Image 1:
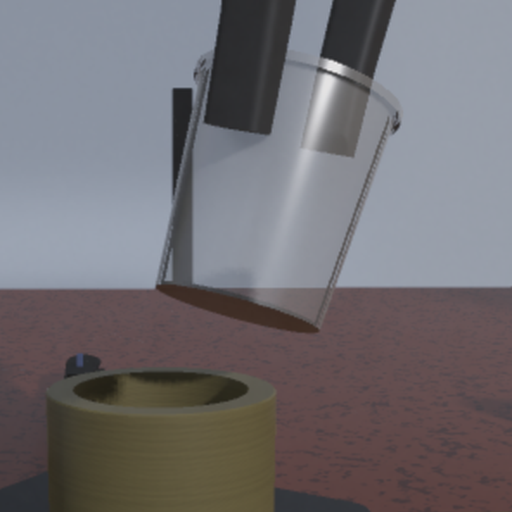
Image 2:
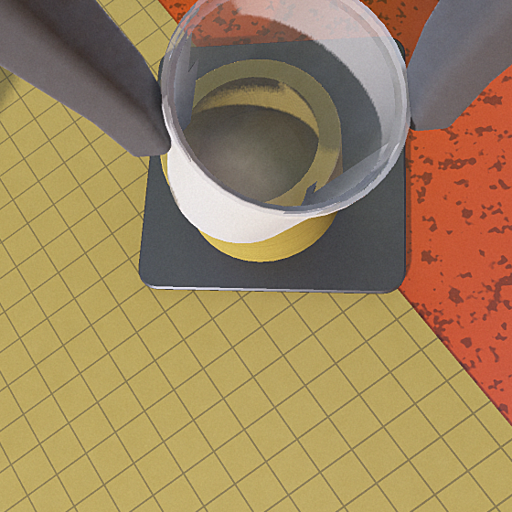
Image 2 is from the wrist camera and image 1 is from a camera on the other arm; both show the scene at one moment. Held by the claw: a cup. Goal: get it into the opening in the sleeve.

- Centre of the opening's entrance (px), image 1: [160, 388]
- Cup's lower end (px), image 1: [236, 309]
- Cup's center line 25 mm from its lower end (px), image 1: [266, 204]
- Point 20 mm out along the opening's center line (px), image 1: [160, 305]
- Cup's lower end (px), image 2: [240, 171]
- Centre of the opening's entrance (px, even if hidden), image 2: [248, 139]
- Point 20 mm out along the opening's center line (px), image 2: [237, 105]
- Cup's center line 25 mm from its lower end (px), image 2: [260, 139]
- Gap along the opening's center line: 20 mm
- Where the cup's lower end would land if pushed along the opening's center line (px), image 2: [251, 200]
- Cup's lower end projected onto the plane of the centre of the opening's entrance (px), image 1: [235, 395]
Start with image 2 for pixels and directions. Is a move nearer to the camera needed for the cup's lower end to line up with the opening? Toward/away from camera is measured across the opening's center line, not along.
No
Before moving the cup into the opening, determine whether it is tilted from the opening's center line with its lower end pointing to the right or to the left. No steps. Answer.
Left
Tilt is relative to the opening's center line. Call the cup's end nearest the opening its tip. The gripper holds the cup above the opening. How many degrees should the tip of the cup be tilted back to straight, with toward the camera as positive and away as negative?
+13°
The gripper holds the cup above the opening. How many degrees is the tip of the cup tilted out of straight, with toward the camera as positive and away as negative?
-13°
